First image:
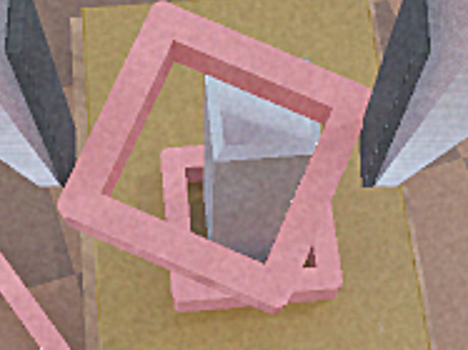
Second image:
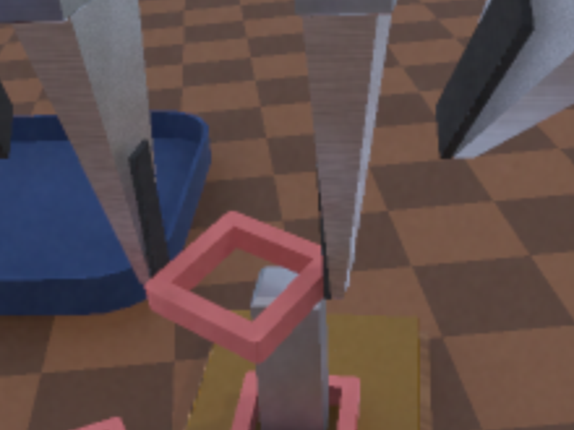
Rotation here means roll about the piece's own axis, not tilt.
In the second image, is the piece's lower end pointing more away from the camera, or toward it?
away

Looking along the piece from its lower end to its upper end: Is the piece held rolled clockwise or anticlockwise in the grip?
anticlockwise
